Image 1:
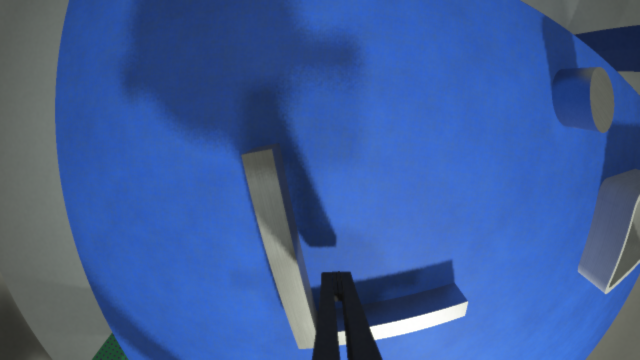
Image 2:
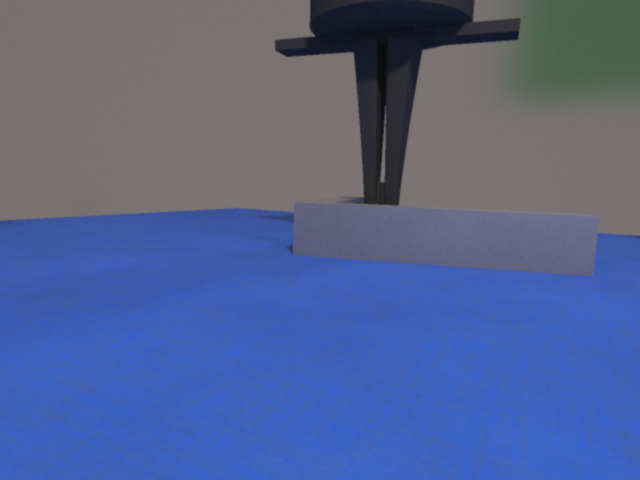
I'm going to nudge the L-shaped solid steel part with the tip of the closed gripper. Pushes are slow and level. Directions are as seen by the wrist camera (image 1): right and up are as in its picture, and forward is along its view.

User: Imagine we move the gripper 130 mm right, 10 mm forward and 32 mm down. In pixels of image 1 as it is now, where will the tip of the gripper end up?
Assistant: (496, 292)

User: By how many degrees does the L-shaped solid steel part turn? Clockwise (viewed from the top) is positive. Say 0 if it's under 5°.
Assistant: 0

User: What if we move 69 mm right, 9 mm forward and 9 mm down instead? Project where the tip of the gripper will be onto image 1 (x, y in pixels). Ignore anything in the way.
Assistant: (436, 275)
